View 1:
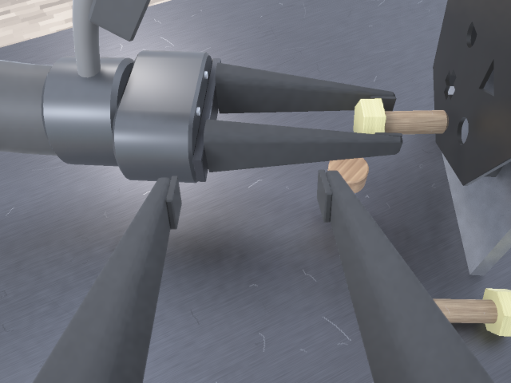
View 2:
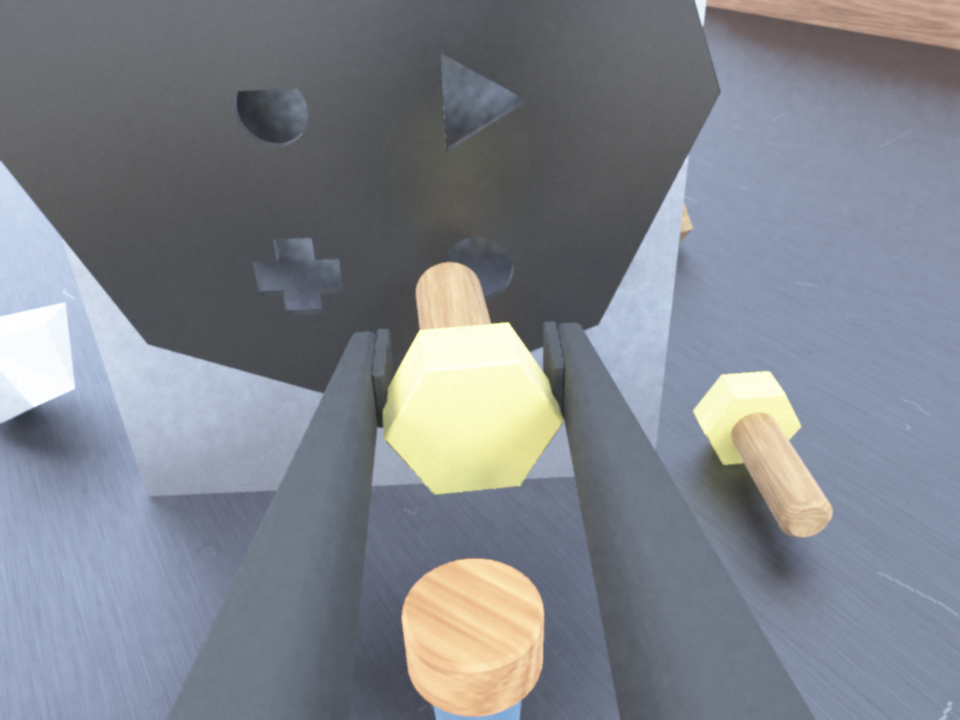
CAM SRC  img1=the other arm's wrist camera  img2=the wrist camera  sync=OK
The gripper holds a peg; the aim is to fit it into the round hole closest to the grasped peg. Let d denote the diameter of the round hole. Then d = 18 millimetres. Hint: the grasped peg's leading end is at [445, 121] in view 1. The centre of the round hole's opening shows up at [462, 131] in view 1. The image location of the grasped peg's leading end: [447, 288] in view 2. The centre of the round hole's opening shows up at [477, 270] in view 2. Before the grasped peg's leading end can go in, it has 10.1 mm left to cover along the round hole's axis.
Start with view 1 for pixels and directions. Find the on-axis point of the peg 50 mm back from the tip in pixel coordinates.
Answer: [369, 123]
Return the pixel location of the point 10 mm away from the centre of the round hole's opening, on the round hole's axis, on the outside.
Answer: [446, 130]
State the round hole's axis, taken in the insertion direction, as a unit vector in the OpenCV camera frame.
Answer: [1.00, 0.04, -0.06]
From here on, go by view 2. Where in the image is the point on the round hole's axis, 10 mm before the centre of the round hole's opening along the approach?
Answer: [478, 288]
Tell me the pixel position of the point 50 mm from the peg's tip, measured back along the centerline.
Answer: [470, 407]
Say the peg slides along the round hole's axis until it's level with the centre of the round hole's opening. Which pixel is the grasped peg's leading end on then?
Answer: [447, 269]
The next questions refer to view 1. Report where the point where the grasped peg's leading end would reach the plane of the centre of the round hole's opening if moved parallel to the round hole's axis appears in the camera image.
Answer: [460, 122]
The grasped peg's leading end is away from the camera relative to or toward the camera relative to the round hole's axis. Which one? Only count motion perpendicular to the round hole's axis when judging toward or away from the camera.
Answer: away
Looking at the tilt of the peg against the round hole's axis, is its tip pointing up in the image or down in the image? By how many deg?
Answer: up, 3°
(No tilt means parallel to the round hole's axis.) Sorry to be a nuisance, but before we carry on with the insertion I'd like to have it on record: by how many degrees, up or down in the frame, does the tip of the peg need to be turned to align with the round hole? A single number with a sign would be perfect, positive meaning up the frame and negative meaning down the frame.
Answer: -3°
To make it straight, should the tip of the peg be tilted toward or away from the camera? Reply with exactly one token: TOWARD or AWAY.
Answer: TOWARD
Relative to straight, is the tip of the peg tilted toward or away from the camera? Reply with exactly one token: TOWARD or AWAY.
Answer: AWAY
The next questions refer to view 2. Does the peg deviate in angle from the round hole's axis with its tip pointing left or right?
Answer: left
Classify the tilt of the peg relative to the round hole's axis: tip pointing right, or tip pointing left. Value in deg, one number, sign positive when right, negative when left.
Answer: -5
